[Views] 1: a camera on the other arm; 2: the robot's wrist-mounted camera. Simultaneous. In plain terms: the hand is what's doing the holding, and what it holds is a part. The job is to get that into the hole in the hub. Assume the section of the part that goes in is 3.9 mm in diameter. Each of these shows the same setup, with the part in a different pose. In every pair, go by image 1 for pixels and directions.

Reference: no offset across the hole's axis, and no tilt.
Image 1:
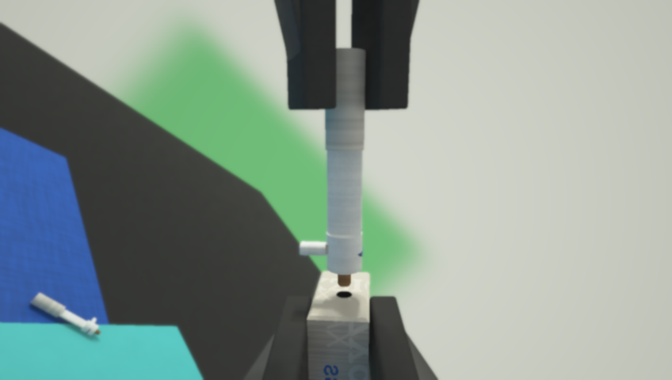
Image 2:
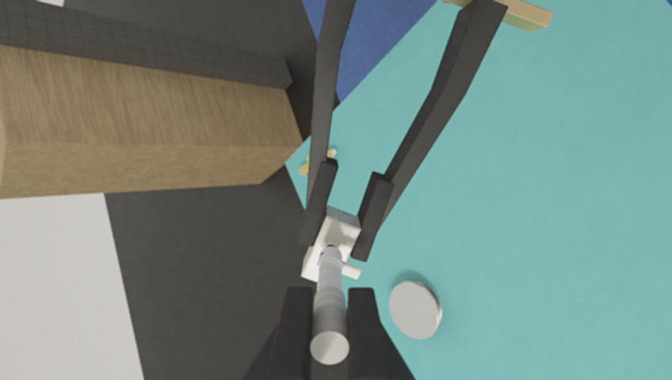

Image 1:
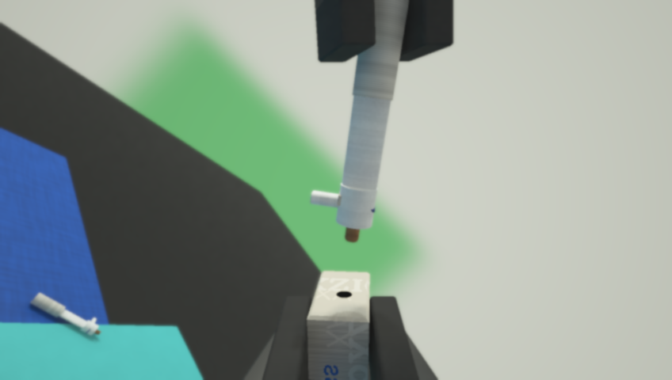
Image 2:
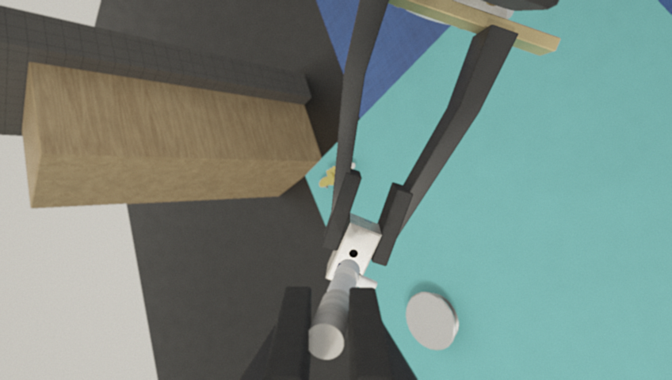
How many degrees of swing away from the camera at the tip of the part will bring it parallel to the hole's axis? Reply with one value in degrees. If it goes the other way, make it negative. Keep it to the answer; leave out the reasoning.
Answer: -3

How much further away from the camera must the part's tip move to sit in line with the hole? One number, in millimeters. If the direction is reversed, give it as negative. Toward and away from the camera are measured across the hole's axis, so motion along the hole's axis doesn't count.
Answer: 0.3
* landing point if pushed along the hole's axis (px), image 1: (350, 294)
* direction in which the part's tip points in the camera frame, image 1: [-0.13, 0.96, 0.27]

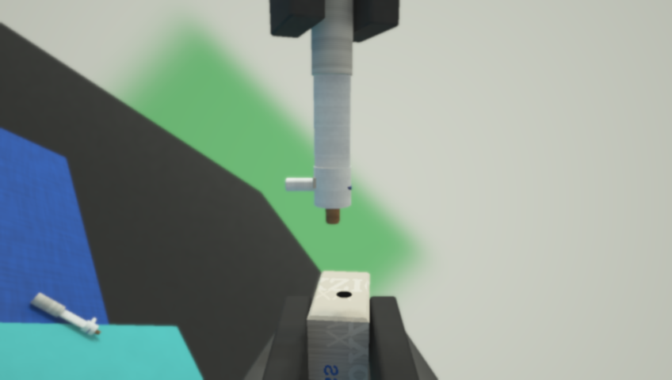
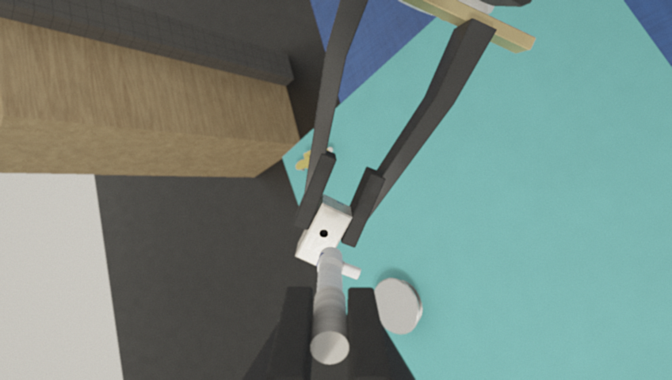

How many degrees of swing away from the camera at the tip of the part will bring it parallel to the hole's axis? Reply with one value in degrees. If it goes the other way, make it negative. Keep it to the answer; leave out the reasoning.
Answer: 0

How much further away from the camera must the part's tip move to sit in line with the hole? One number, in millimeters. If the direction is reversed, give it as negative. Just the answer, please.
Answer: 0.9
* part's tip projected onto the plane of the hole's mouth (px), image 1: (332, 295)
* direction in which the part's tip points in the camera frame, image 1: [0.00, 0.98, 0.22]

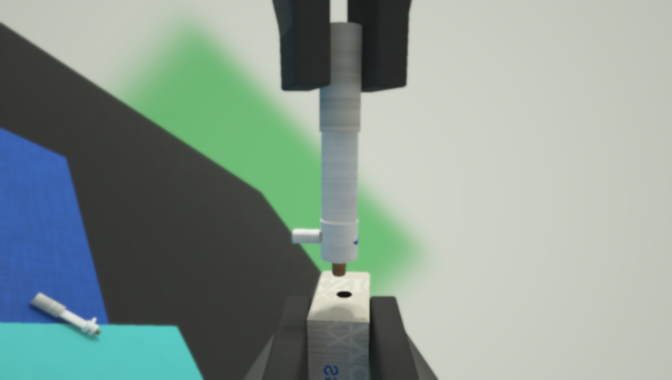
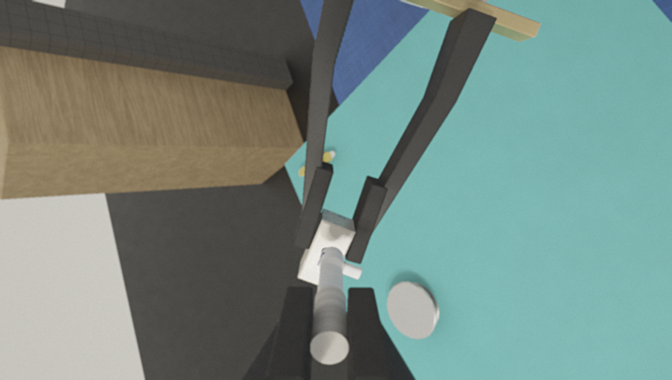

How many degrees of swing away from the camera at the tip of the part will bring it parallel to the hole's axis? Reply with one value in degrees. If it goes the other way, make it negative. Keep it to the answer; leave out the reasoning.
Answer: 0

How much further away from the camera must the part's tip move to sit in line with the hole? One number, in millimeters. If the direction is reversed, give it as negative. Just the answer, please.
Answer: 4.0
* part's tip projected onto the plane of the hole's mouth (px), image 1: (338, 300)
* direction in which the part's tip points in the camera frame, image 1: [-0.01, 0.98, 0.22]
